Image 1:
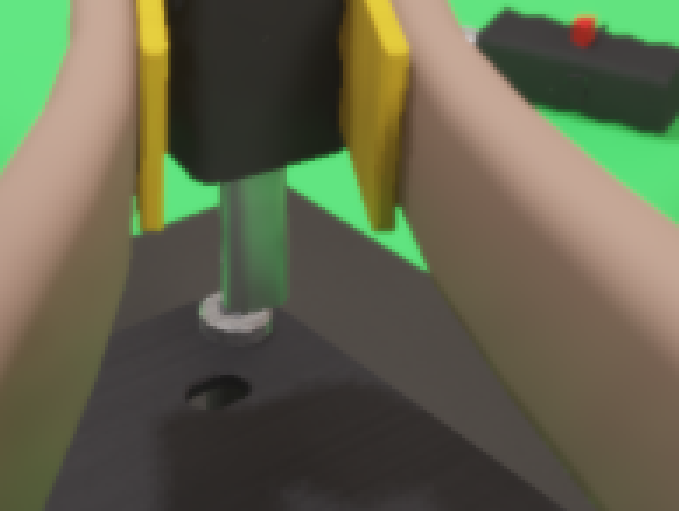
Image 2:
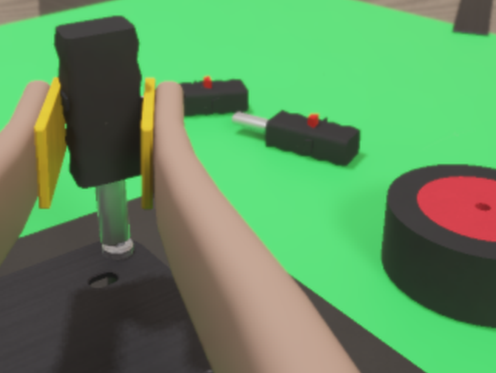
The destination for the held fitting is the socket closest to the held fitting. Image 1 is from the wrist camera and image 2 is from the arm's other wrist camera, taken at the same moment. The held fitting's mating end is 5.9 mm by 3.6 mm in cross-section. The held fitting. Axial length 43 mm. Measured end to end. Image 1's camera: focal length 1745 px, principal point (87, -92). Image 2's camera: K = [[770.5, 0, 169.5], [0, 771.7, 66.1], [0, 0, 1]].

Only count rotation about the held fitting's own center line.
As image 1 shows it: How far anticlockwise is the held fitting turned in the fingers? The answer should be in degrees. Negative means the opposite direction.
21
